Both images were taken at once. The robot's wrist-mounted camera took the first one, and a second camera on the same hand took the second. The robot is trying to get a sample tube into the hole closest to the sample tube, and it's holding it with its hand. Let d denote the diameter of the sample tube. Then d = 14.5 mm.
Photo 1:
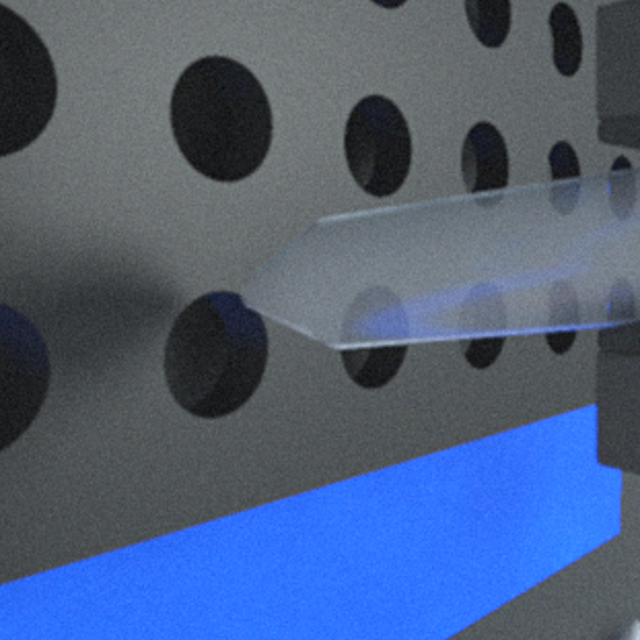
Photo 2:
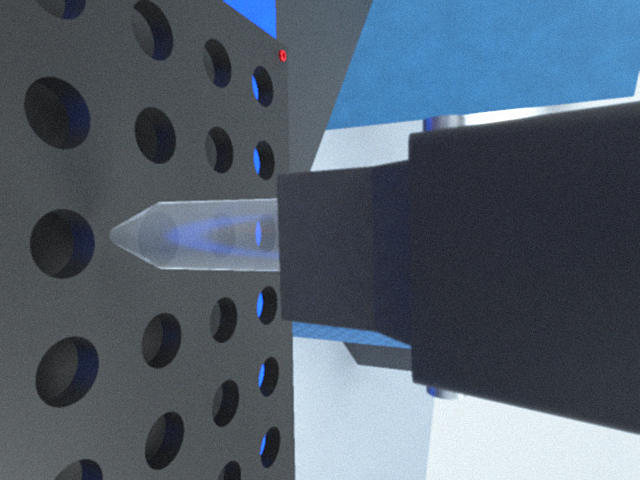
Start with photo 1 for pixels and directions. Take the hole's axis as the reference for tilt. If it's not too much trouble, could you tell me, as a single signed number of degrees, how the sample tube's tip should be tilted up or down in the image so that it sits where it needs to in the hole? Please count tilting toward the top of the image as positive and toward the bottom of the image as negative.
+7°
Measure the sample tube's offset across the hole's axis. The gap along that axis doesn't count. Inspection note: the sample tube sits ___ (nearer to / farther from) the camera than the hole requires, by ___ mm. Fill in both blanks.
Nearer to, 2.3 mm
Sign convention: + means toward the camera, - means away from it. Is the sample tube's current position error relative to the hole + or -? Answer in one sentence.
The error is +.
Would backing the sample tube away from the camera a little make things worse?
No
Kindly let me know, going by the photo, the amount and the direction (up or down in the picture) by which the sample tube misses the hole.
Up, 7.4 mm
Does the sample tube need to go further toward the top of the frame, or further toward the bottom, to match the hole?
Further toward the bottom
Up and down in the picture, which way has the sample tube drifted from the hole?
Up
